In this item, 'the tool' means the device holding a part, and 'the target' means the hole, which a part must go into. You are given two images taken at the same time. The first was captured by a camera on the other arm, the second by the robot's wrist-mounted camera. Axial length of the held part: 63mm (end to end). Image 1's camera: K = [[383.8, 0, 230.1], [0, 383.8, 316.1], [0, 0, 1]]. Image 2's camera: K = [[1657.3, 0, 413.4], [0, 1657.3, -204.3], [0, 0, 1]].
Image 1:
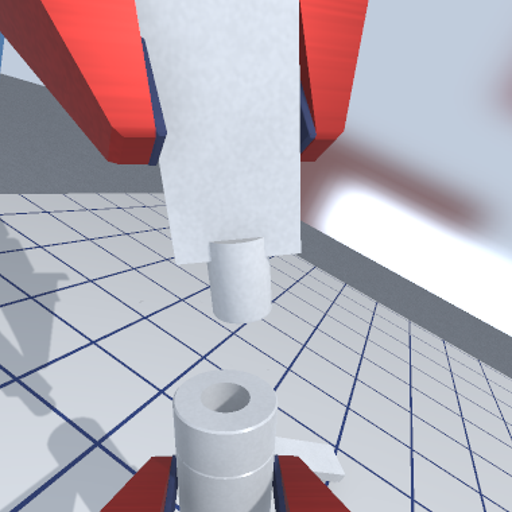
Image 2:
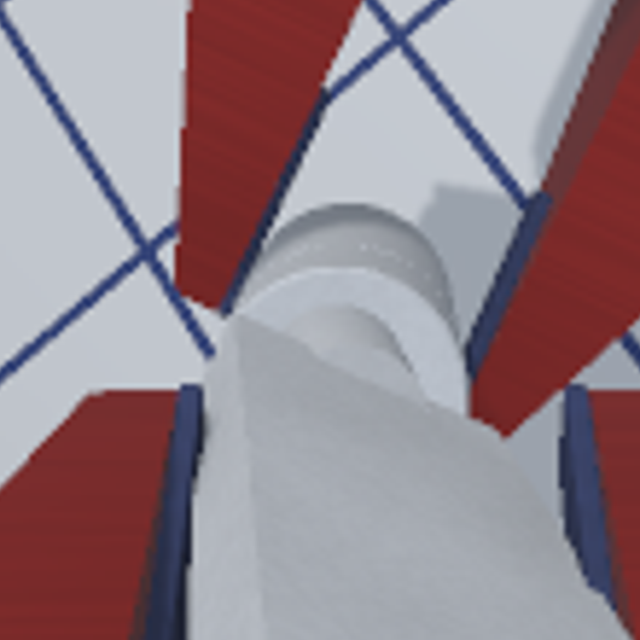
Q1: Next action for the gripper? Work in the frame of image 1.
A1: Tilt the part's rear end 6° to the right and 3° away from the viewer, pivoting on its tip. Move the part 3.0 mm to the left and 7.1 mm away from the viewer. Then slide it straight in.
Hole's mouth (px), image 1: (225, 396)
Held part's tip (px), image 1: (242, 310)
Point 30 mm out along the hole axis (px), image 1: (225, 256)
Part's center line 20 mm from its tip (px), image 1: (231, 186)
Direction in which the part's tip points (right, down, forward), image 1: [0.09, 0.88, 0.46]
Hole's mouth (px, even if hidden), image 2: (337, 402)
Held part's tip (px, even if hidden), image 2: (334, 375)
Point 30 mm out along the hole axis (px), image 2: (323, 525)
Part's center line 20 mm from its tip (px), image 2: (362, 461)
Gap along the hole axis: 22.9 mm
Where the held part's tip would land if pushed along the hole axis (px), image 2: (343, 307)
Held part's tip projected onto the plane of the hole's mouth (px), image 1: (240, 419)
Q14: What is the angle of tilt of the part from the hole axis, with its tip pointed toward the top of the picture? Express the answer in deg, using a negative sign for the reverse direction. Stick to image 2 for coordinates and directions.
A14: 0
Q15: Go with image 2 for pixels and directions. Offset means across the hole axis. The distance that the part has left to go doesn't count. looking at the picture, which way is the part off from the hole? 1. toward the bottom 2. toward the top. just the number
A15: 2
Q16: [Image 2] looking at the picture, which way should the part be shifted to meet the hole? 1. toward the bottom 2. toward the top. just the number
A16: 1
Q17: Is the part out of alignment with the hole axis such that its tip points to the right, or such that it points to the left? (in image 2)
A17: Left
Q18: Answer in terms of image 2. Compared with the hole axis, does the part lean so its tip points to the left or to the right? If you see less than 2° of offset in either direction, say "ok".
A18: Left
